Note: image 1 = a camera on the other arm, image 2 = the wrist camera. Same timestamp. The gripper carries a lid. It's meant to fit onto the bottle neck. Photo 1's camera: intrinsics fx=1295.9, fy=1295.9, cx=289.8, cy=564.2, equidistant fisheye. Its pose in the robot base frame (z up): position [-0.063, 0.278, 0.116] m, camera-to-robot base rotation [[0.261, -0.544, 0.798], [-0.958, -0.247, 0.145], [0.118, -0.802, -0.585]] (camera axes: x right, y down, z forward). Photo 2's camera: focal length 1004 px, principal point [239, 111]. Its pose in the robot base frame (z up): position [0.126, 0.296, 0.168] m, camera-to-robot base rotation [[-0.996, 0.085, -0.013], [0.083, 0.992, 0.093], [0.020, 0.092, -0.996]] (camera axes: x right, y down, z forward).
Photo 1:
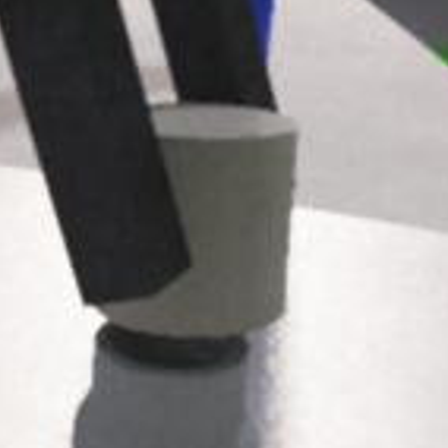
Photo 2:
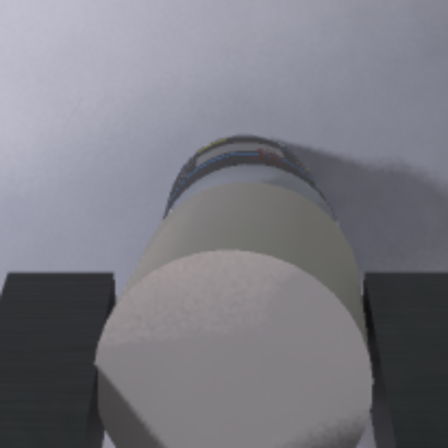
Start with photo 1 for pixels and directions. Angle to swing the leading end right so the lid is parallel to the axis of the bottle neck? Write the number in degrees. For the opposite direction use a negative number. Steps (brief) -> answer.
Leading end at [188, 304]
30 mm back along its center line: [196, 127]
If it were straight, that would be at [205, 133]
The difference has a component of 8.7 px left
At about 6.37 px/mm, that's 8.7 / 6.37 = 1.4 mm
Its back end leans asin(1.4 / 30) = 3° that way, so its leading end points right
=> -3

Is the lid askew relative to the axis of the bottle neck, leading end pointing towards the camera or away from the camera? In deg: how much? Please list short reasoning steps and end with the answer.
If it were straight, the lid would be seen about 65° from end-on
It's seen about 72° from end-on
Its back end leans 72 - 65 = 7° away from the camera, so its leading end points towards the camera
=> 7 degrees towards

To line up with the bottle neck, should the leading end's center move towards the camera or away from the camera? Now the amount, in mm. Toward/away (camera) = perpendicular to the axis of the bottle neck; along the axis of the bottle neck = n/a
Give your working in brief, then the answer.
Photo 1: leading end at [188, 304], bottle neck at [172, 338]
Photo 2: leading end at [249, 289], bottle neck at [254, 290]
Let g be the gap along the axis, d the offset away from photo 1's camera, and s the offset to the right in photo 1
s ≈ 2.3 mm
In photo 1 it looks 5.9 mm out along the axis: 0.9 g + 0.45 d = 5.9
In photo 2 it looks -0.8 mm across the axis (right is positive): -0.97 d - 0.25 s = -0.8
Solving: g = 6.4 mm, d = 0.2 mm
=> 0.2 mm towards

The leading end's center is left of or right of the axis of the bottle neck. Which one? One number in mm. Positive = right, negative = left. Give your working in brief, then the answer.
Leading end at [188, 304], bottle neck at [172, 338]
Gap along the axis ≈ 6.4 mm
Pushed straight on, it lands at [185, 339]
Its miss has a component of 13.5 px right
Scale that way ≈ 5.94 px/mm
Offset = 13.5 / 5.94 = 2.3 mm
=> 2.3

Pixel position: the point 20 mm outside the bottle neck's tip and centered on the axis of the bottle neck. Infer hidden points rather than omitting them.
[181, 228]

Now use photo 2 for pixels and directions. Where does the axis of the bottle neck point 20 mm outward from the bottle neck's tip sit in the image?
[260, 331]

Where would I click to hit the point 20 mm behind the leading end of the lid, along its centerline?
[239, 344]

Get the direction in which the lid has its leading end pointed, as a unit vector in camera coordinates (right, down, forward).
[0.07, -0.18, 0.98]

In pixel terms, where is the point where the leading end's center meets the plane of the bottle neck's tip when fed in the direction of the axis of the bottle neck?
[247, 277]

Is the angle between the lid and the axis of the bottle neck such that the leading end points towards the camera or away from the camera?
towards

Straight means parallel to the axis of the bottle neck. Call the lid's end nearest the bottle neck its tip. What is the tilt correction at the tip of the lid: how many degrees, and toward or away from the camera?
4° away from the camera
